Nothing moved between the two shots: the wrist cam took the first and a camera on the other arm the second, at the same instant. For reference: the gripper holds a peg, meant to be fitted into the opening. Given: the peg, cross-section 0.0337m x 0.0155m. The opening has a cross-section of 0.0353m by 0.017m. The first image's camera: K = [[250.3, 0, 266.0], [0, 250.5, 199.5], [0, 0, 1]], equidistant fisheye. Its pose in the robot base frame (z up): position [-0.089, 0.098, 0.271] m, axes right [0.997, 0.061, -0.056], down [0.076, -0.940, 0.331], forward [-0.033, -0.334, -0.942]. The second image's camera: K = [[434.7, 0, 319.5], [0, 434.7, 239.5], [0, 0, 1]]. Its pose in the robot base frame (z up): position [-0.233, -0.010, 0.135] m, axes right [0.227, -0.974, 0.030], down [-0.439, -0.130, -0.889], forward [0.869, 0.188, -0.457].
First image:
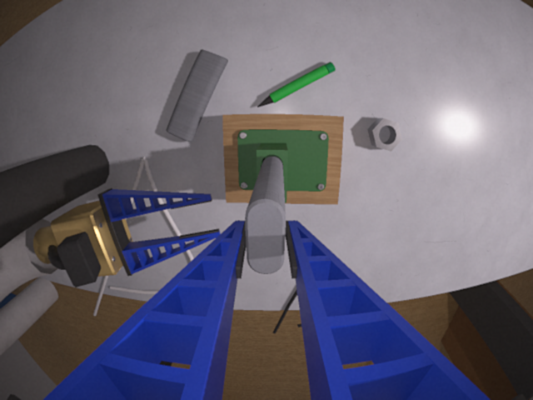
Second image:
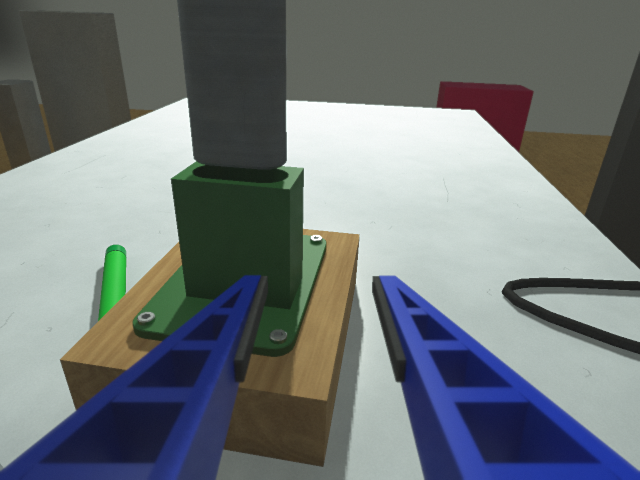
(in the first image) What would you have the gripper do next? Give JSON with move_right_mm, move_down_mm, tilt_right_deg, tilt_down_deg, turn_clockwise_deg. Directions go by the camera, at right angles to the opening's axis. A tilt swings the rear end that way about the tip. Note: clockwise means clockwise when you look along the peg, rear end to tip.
{"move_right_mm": -0.5, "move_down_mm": 0.0, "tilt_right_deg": 0, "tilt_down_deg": 0, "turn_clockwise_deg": 0}
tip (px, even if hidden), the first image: (272, 178)
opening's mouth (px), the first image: (271, 177)
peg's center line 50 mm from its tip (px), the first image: (269, 200)
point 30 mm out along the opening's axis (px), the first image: (270, 188)
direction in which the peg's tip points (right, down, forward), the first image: [0.05, -0.33, 0.94]
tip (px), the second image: (240, 161)
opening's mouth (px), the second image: (240, 173)
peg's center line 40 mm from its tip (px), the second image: (233, 38)
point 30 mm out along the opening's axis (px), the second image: (235, 85)
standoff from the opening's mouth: 4.0 mm
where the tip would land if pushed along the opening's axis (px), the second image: (240, 172)
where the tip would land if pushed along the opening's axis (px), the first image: (272, 177)
